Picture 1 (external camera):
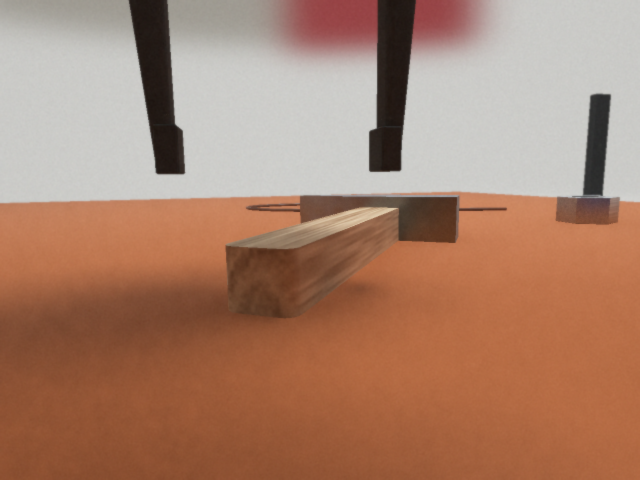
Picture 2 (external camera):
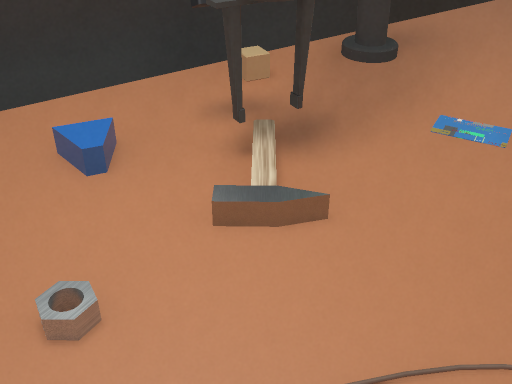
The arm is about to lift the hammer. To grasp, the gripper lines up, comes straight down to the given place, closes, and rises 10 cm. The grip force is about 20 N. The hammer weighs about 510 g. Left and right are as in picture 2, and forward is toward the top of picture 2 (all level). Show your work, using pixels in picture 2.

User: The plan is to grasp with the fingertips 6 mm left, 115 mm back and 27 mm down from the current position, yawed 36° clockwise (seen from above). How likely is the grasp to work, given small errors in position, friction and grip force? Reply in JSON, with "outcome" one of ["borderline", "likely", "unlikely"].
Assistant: Open fingertips: (229, 188) and (298, 192)
Their height above the table: 14 mm
Way in: clear.
The fingers overlap it by 6 mm from their tips.
Width at the pads: 24 mm
Once gripped, the pads press on it about 5° from head-on.
Weight: about 510 g
Center of mass: (260, 201), 18 mm horizontally from the middle of where it's gripped
The pads can hold that.
Answer: {"outcome": "likely"}
